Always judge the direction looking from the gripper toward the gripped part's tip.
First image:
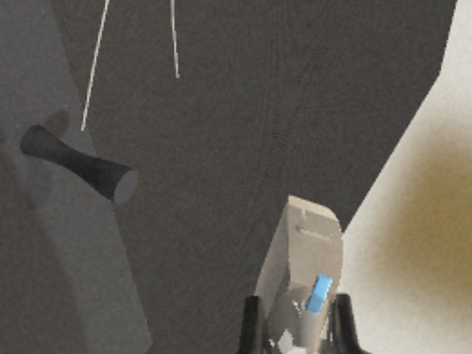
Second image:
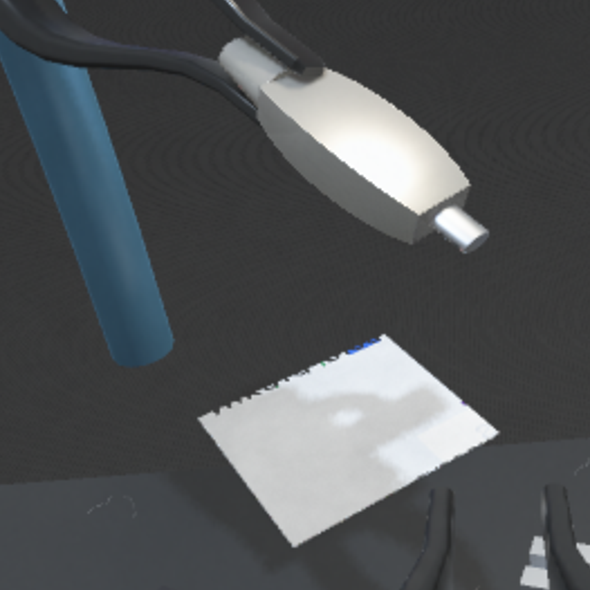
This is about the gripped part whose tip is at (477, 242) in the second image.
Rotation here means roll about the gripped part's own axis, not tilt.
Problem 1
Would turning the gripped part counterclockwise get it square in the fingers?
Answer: Yes

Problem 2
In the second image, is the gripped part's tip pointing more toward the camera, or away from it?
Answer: Toward

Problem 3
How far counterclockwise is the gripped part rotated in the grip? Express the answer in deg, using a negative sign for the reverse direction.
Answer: -21
